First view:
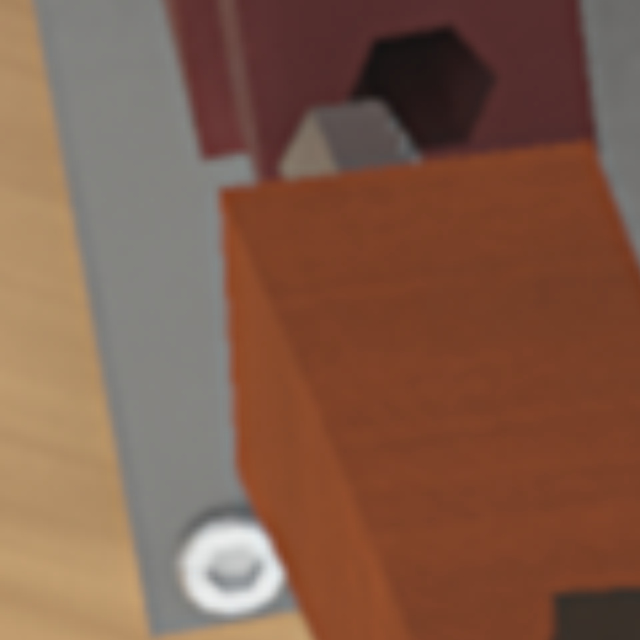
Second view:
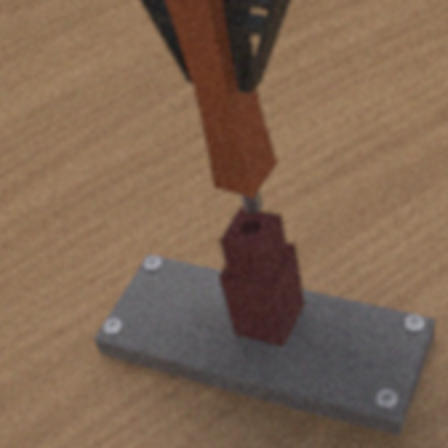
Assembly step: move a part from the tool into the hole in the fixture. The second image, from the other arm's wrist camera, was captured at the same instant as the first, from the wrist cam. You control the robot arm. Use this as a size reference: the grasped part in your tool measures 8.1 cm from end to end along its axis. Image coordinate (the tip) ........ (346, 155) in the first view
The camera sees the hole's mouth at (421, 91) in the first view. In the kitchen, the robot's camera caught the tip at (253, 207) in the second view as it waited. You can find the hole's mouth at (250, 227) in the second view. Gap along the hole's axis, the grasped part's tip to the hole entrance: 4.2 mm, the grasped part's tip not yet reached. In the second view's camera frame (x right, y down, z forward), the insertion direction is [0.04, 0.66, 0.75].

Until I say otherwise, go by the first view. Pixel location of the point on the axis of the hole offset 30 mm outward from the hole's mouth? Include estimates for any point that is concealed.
(565, 473)

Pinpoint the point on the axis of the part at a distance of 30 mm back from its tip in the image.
(521, 564)

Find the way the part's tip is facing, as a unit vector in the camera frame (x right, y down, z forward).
[-0.13, -0.36, 0.92]

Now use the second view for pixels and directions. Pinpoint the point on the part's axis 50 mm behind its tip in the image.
(220, 66)

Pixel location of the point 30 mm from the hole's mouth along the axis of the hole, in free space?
(234, 146)

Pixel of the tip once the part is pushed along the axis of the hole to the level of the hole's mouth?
(255, 218)

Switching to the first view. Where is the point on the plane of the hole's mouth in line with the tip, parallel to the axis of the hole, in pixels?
(331, 110)

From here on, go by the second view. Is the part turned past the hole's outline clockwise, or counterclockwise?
clockwise

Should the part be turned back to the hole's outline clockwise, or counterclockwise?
counterclockwise

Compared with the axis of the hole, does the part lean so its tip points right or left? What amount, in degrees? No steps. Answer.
Right, 2.1°

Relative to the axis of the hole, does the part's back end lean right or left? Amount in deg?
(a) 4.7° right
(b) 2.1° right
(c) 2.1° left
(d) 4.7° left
c

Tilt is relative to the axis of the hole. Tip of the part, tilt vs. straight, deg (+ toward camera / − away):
-1.9°

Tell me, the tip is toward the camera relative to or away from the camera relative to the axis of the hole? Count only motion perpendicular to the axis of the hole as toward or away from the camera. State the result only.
Away

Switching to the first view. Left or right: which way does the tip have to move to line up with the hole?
Right

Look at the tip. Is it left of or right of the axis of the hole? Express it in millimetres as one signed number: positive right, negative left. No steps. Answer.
-3.9

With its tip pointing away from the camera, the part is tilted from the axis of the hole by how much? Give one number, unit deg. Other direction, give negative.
-1.2

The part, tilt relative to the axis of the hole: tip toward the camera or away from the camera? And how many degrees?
Toward, 1.2°
